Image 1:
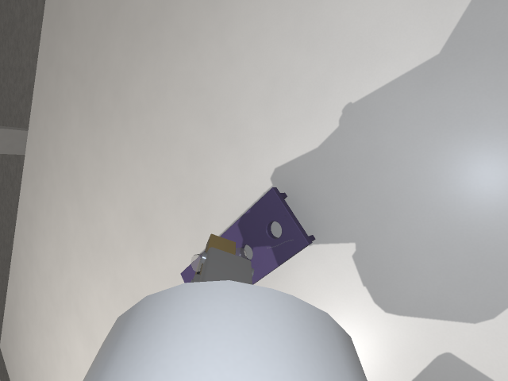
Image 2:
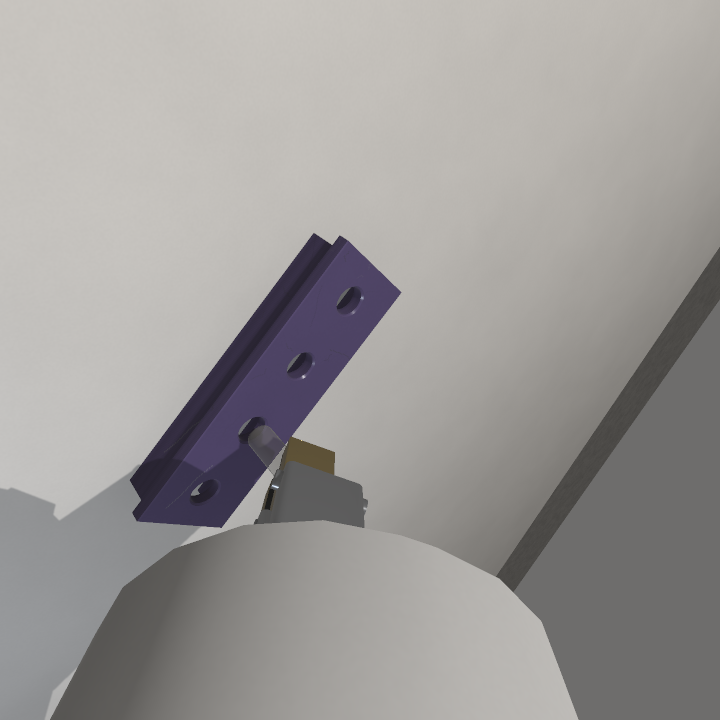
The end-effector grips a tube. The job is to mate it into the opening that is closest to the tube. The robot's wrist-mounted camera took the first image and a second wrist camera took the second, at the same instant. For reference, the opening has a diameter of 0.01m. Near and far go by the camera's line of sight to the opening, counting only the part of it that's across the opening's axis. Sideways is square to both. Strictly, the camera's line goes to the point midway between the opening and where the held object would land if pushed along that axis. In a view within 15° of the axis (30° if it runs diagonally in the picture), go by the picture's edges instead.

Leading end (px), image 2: [258, 434]
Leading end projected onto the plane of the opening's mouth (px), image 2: [253, 428]
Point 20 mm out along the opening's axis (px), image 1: [223, 260]
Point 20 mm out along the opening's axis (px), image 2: [286, 469]
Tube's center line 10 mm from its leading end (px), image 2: [275, 455]
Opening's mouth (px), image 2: [252, 430]
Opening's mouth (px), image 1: [245, 253]
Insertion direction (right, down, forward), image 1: [0.63, -0.04, 0.78]
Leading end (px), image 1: [242, 254]
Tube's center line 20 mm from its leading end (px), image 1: [218, 259]
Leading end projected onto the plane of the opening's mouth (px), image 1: [245, 253]
